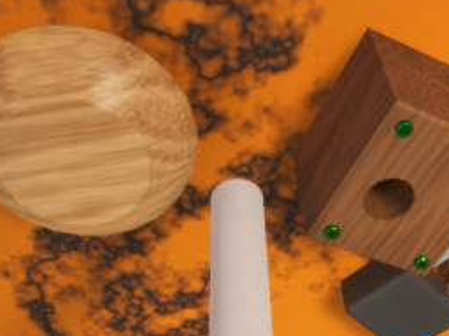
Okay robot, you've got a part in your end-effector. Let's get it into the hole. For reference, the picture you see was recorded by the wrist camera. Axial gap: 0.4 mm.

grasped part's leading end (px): [237, 199]
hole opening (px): [388, 199]
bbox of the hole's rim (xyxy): [362, 178, 415, 220]
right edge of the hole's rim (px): [415, 194]
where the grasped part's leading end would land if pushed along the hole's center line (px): [236, 199]

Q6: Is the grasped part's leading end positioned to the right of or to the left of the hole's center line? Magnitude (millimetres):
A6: left, 40.7 mm

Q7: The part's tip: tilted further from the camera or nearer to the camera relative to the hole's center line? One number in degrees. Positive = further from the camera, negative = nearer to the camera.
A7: -1

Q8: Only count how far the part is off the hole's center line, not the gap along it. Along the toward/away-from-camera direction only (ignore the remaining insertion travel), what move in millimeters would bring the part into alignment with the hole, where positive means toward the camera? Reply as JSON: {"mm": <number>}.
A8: {"mm": -10.6}

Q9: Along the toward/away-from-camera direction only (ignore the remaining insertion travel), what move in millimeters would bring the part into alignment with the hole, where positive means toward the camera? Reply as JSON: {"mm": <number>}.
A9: {"mm": -10.6}

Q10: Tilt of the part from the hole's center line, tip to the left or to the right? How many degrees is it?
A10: right, 1°
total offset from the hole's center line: 42.0 mm
